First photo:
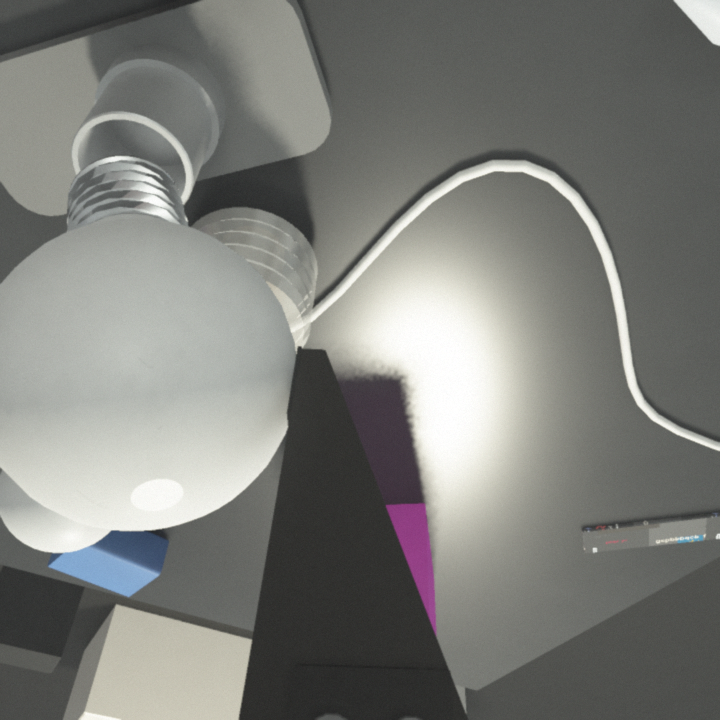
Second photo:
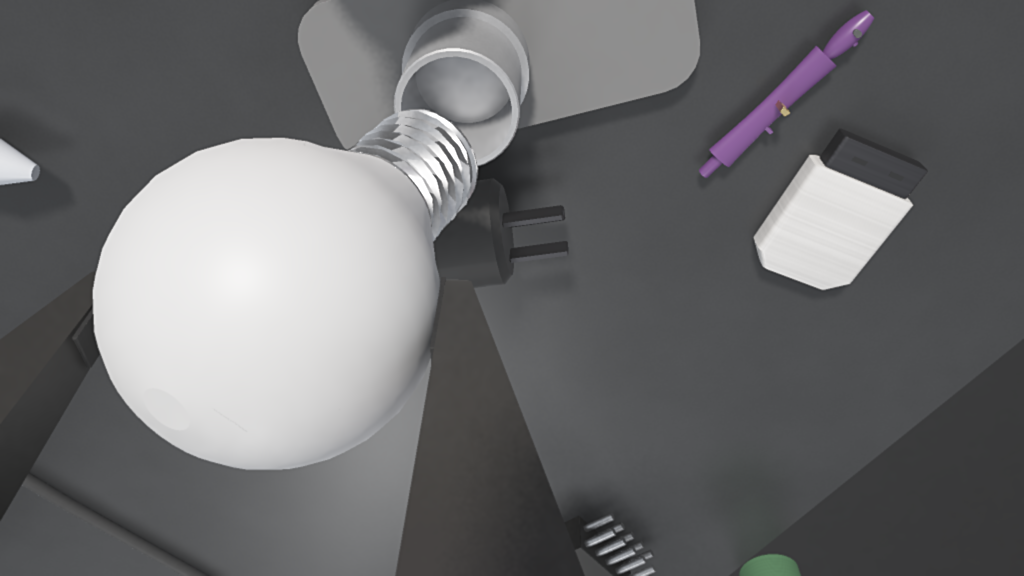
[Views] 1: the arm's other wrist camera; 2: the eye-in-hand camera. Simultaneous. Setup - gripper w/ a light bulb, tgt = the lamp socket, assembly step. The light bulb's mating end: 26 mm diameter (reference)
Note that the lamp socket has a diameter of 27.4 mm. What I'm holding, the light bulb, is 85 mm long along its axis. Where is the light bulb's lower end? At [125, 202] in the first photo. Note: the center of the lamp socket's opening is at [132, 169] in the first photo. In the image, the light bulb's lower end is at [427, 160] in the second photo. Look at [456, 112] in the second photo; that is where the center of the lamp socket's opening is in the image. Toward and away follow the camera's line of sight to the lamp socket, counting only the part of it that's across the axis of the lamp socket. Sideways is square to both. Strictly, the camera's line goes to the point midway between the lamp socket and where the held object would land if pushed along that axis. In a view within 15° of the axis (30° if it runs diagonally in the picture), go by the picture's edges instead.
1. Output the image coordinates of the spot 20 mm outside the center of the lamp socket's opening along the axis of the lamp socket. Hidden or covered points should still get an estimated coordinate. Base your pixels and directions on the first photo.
[110, 212]
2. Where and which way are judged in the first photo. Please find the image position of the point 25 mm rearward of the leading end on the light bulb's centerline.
[132, 265]
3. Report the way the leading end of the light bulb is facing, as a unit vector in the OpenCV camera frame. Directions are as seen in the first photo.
[-0.28, -0.67, 0.69]
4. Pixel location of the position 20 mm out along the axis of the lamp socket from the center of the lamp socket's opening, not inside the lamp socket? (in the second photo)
[448, 146]
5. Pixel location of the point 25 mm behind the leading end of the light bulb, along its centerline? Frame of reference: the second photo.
[374, 211]
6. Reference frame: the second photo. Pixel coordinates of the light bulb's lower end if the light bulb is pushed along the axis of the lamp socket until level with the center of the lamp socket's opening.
[437, 124]
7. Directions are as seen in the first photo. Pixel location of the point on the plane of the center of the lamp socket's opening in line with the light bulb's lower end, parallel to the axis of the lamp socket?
[147, 158]
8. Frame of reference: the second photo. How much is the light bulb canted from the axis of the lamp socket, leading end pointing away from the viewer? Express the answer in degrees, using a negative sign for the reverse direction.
-5.4
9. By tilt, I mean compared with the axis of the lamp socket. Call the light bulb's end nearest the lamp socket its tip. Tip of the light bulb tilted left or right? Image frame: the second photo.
Right
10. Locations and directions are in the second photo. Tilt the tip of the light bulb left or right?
Left
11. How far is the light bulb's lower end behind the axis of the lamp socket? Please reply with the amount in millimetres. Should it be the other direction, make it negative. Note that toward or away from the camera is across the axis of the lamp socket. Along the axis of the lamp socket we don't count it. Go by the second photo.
4.5
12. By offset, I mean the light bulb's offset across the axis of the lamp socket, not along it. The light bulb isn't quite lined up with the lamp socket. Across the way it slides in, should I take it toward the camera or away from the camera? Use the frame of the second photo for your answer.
toward
